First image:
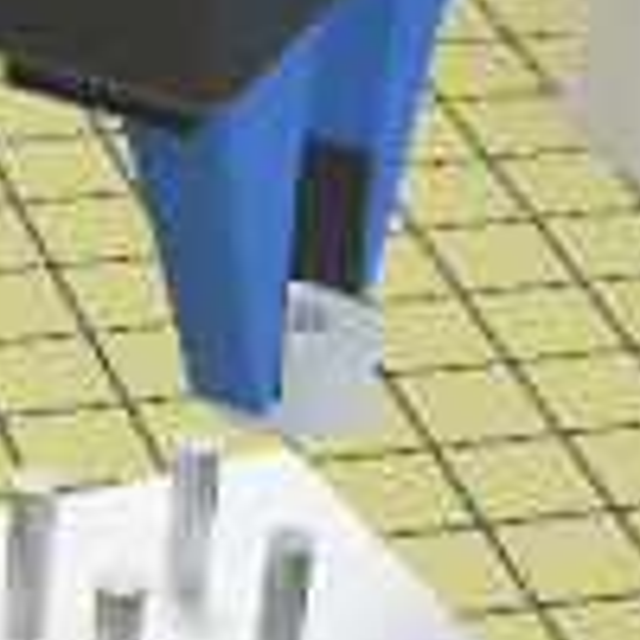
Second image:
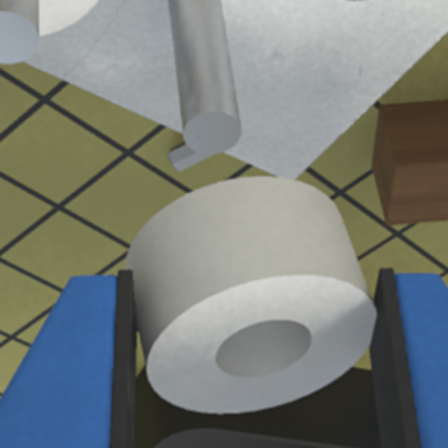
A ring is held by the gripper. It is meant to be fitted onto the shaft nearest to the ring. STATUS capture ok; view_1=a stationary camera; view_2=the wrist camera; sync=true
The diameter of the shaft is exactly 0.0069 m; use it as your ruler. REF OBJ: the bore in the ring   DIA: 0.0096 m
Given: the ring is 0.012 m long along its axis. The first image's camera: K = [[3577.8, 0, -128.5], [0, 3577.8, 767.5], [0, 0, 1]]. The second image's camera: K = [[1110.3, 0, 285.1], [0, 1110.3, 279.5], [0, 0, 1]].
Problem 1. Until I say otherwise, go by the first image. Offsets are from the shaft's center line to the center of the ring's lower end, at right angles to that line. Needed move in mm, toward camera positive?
1.7 mm
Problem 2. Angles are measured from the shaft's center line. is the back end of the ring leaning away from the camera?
yes
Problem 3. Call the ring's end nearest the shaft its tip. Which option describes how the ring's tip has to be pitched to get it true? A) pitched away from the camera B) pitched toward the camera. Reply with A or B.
A
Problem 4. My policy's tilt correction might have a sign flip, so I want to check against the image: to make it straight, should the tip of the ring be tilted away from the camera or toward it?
The tip should be tilted away from the camera.
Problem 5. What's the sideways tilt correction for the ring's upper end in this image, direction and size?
Left, 4°
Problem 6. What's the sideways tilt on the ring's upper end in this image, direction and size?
Right, 4°
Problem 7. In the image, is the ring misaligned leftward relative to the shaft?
Yes
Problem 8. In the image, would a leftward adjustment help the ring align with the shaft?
No
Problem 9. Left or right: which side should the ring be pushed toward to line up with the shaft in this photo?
right
